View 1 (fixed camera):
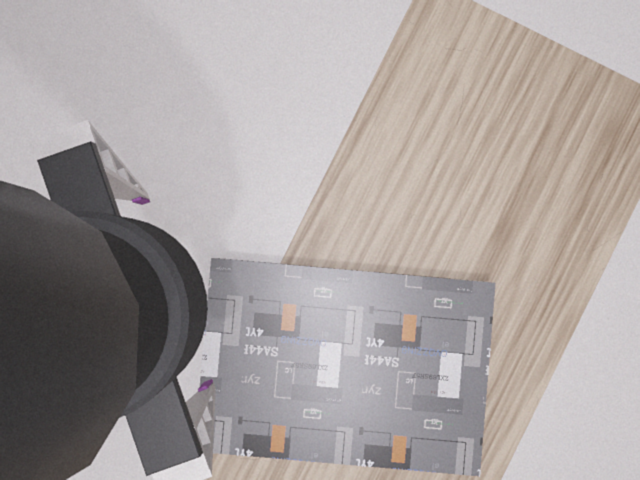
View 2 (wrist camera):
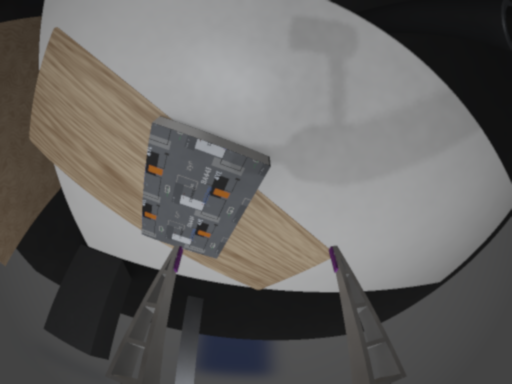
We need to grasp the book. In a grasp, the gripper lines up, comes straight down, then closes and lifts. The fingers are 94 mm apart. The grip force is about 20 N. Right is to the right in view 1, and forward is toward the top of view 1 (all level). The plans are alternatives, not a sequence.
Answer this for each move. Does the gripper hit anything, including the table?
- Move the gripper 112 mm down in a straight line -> Yes
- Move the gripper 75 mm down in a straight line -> No
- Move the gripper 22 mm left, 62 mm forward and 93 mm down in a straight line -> No
